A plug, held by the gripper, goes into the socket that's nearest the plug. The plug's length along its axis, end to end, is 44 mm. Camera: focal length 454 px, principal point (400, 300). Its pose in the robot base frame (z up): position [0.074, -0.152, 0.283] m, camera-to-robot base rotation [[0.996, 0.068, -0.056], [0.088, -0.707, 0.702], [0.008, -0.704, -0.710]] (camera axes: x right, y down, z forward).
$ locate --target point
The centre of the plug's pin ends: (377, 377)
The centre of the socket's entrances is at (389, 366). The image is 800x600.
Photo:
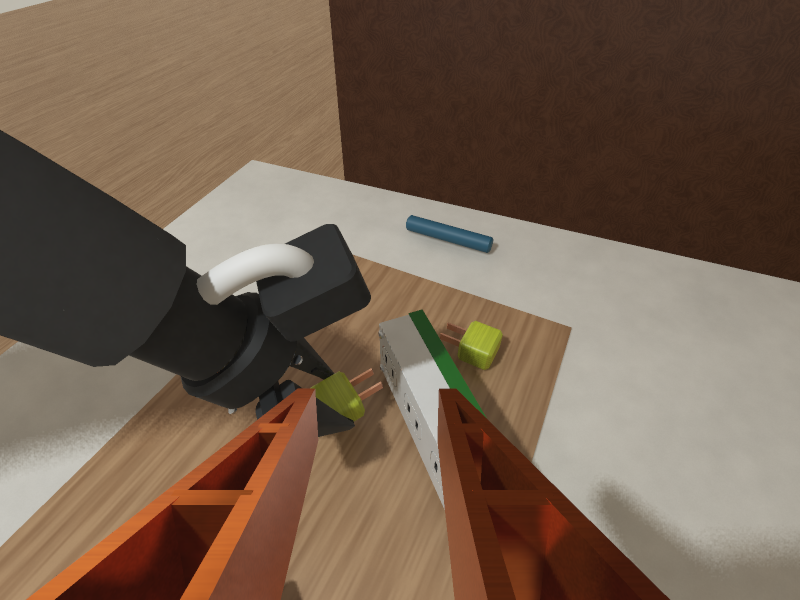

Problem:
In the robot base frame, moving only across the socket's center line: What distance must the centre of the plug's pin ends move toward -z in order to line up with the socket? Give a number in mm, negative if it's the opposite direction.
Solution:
-2
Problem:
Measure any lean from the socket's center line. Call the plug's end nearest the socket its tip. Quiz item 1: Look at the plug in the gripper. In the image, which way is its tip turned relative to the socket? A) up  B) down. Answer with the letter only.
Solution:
A
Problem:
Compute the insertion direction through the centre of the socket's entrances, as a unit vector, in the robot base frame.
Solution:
[0.89, 0.45, 0.00]
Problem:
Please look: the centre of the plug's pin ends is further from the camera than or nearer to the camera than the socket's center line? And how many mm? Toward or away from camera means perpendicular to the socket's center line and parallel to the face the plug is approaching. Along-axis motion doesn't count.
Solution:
Unclear from this view: probably between 5 mm nearer and 9 mm further. A closer look or another angle would help.
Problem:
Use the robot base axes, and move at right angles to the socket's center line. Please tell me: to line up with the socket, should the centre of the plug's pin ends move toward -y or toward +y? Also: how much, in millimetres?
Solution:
+y, 4 mm
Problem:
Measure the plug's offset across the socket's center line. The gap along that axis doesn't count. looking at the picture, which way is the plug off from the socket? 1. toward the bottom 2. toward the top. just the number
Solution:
1
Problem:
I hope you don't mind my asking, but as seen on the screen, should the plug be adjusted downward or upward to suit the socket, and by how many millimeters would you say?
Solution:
Upward, 5 mm
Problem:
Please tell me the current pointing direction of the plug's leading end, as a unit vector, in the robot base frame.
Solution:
[0.79, 0.59, 0.14]
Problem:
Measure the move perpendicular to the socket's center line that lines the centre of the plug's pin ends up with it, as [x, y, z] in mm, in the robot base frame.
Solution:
[-2.0, 4.0, 1.9]
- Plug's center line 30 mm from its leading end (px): (338, 401)
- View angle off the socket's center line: 78°
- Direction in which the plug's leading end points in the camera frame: [0.84, -0.46, 0.27]
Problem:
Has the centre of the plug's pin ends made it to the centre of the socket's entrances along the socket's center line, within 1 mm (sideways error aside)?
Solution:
No
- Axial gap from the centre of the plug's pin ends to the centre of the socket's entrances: 10 mm
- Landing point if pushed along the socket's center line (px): (391, 373)
